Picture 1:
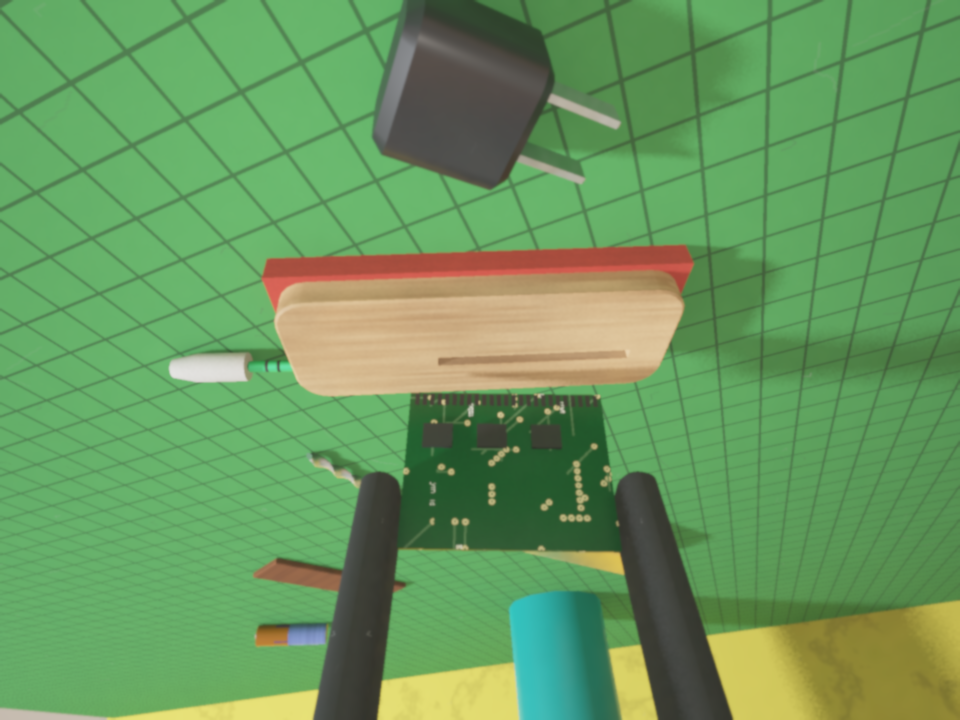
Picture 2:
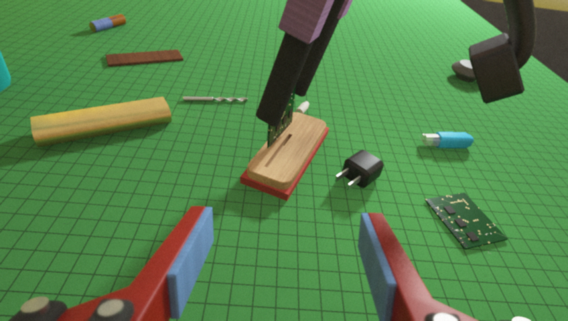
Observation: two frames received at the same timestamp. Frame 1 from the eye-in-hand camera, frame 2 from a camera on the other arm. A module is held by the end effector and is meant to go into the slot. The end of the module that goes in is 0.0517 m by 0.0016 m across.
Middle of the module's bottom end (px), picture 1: (505, 394)
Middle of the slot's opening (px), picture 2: (279, 149)

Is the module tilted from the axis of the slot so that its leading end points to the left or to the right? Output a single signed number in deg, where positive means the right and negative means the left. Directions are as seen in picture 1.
+4
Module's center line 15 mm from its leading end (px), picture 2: (281, 119)
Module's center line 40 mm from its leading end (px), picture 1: (509, 541)

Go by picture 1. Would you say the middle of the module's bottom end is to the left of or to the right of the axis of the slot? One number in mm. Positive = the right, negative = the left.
-9.2
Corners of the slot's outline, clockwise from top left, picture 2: (289, 133), (292, 134), (268, 167), (264, 166)
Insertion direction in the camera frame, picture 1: [-0.06, -0.78, 0.62]
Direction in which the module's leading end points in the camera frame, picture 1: [0.01, -0.82, 0.57]
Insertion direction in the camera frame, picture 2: [-0.12, 0.77, 0.63]

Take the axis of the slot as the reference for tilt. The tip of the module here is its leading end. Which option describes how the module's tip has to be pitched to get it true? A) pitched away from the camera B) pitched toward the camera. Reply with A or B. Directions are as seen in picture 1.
A

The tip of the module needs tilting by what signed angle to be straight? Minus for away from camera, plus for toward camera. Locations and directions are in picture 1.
-3°
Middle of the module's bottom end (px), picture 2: (280, 134)
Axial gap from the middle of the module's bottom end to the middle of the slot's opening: 9.4 mm
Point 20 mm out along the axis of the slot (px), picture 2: (281, 130)
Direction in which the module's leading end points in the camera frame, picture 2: [-0.08, 0.82, 0.57]
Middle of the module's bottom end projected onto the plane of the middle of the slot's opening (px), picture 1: (502, 367)
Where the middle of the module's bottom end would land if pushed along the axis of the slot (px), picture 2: (279, 143)
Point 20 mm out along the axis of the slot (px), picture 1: (543, 418)
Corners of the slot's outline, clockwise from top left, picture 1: (437, 357), (630, 349), (627, 358), (438, 365)
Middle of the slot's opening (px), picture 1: (534, 357)

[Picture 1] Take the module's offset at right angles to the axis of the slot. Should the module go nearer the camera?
Yes
